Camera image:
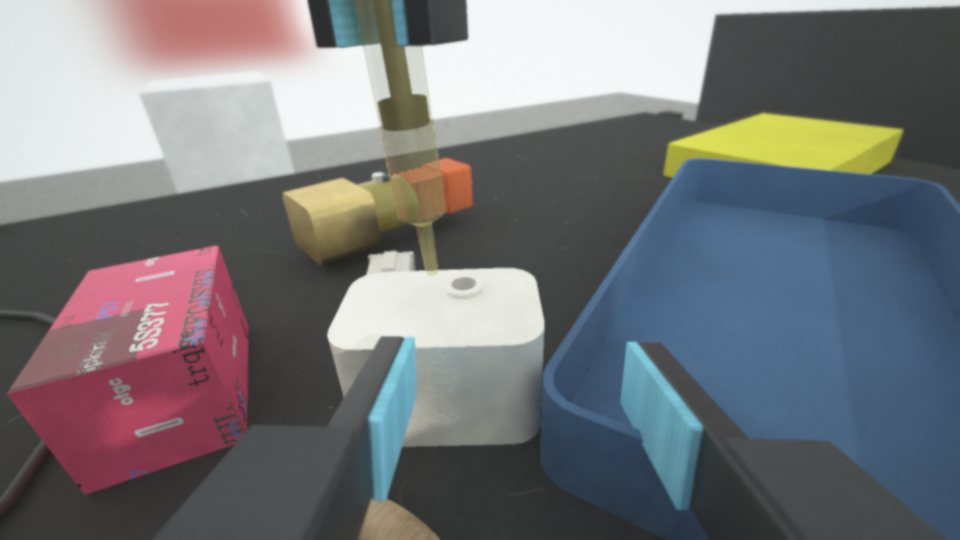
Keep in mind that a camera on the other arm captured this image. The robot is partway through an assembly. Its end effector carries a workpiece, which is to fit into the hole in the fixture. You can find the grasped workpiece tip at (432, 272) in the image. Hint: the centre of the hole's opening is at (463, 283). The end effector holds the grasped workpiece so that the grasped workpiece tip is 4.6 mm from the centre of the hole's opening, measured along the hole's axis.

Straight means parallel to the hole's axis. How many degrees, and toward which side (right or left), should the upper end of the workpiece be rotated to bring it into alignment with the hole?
3.0° to the right
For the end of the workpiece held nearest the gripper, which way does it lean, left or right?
left
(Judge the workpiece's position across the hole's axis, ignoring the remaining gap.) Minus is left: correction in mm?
9.2 mm
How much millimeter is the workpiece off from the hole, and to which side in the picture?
9.2 mm to the left
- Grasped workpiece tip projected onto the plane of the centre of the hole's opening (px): (433, 285)
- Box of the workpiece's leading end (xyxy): [426, 269, 438, 276]
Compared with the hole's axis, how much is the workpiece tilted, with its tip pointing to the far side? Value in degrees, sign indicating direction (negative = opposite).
+1.7
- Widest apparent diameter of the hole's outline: 26 px
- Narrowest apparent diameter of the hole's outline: 13 px
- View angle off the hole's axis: 58.9°
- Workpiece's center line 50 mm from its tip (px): (401, 97)
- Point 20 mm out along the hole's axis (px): (459, 223)
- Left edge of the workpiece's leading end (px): (426, 273)
